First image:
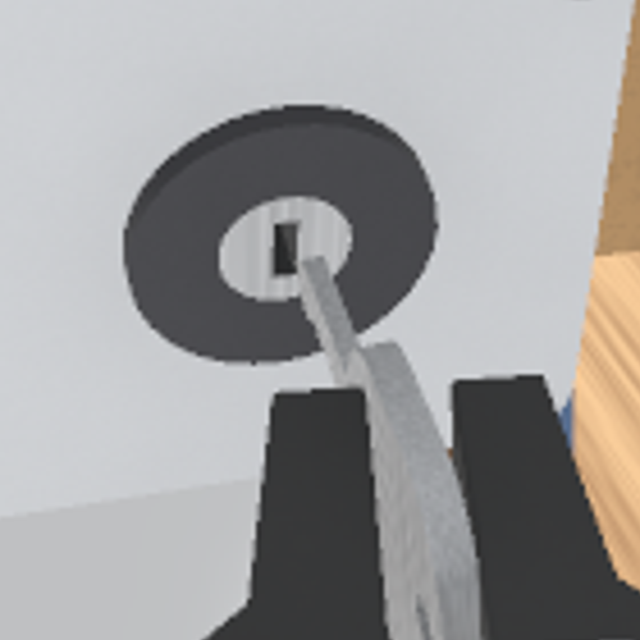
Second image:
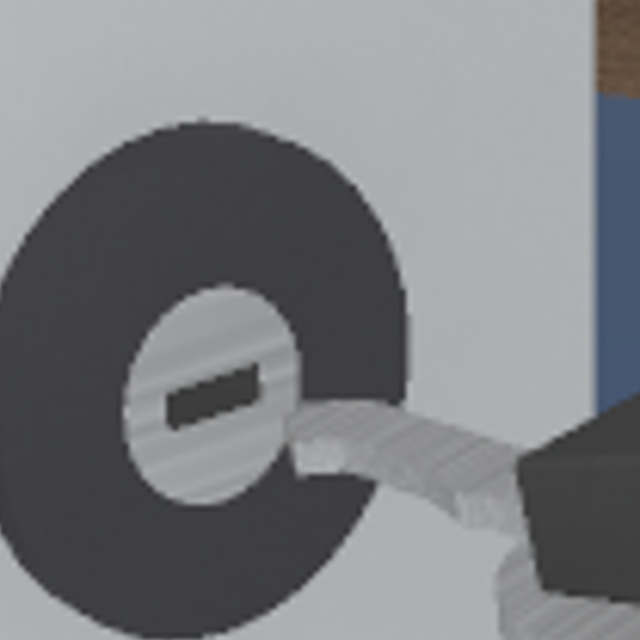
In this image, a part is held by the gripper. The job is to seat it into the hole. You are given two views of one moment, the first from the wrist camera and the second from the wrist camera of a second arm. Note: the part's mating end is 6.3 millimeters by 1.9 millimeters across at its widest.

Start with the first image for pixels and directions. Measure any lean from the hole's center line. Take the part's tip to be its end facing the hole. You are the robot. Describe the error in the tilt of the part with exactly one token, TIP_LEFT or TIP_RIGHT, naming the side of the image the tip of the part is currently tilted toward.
TIP_LEFT

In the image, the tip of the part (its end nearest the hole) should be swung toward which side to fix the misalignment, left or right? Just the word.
right

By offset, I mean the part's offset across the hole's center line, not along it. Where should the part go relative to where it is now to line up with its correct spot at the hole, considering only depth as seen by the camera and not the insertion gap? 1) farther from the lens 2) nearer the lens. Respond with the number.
1

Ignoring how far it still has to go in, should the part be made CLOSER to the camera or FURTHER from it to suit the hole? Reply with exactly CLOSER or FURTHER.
FURTHER

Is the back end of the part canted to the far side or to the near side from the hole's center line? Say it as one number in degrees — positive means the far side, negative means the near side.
-8
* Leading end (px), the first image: [307, 267]
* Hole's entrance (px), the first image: [285, 249]
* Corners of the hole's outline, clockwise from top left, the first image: [273, 223], [298, 220], [296, 274], [271, 277]
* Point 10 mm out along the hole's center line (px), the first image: [310, 328]
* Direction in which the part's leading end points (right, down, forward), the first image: [-0.22, -0.40, 0.89]
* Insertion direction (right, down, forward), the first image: [-0.22, -0.53, 0.82]
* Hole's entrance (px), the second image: [213, 397]
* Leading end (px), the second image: [296, 425]
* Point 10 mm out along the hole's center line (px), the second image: [318, 447]
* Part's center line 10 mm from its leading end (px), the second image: [425, 467]
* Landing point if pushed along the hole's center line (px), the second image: [245, 401]
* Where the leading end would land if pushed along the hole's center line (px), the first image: [295, 229]
